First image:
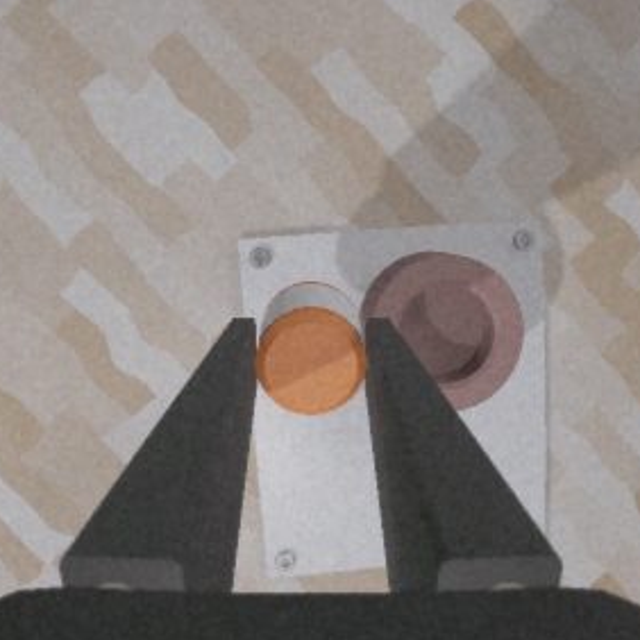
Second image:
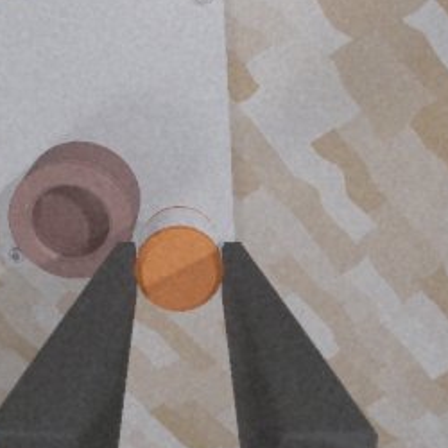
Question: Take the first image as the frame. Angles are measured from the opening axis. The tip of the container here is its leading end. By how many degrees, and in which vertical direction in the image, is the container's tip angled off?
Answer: 11° up

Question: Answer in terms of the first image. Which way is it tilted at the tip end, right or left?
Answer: right

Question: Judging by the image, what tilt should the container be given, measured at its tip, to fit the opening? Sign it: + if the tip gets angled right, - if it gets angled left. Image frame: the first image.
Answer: -4°

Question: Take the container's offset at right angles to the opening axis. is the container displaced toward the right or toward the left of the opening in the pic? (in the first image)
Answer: toward the left

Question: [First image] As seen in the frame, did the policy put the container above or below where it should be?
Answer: Above

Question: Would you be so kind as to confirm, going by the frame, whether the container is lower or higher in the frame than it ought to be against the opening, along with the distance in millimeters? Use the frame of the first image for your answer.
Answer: Higher, 3 mm
